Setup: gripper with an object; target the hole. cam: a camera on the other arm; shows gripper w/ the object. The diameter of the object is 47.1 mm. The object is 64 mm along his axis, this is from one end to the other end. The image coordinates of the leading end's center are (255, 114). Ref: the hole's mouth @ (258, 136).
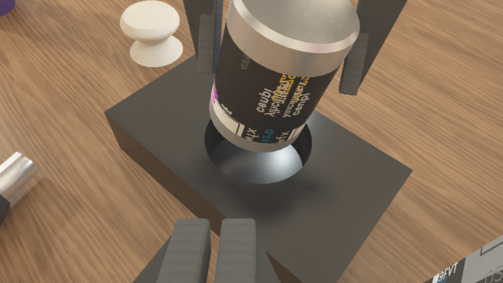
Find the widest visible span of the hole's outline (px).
108 px
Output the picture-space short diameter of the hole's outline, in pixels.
85 px
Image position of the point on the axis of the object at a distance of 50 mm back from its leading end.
(286, 34)
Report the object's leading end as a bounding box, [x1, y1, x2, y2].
[213, 82, 296, 151]
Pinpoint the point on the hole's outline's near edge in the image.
(254, 183)
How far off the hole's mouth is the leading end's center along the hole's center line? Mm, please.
9.7 mm
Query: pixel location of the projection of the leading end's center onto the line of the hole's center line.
(259, 124)
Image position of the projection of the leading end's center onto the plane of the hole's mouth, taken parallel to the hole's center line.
(254, 126)
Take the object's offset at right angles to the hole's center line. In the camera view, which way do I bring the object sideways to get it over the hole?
To the right
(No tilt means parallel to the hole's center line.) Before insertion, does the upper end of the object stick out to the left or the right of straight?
right
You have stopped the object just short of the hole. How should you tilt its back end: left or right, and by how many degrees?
Left, 11°
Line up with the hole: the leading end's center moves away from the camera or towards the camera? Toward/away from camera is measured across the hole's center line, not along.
towards
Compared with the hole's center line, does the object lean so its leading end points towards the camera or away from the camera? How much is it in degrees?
away, 2 deg
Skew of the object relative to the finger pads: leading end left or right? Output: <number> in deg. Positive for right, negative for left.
-15
